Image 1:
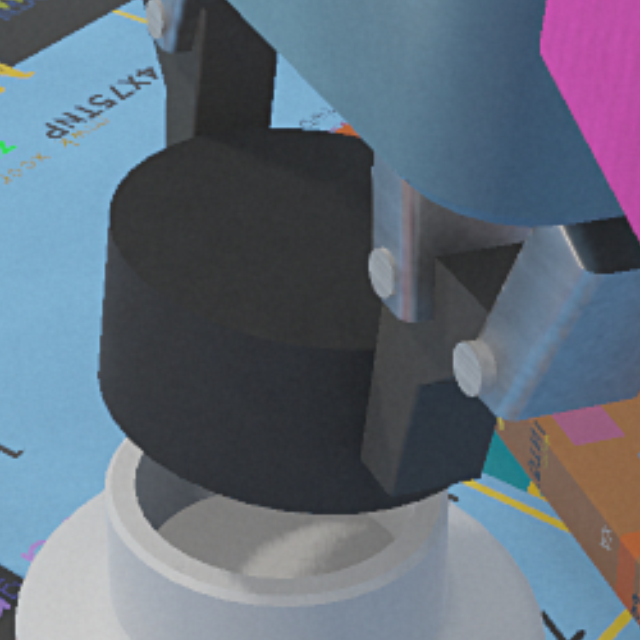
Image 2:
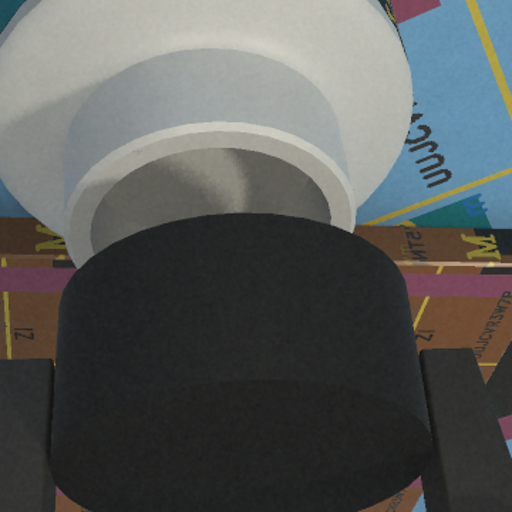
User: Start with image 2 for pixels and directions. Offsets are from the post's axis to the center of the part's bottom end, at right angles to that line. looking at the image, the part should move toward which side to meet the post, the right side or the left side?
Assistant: the left side

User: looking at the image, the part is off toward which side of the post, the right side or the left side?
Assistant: the right side

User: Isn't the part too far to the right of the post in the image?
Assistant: Yes

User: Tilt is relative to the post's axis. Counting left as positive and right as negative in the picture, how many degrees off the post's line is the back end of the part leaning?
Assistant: 3°

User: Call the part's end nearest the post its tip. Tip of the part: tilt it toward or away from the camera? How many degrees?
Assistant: Away, 5°

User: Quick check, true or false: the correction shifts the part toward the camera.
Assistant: True
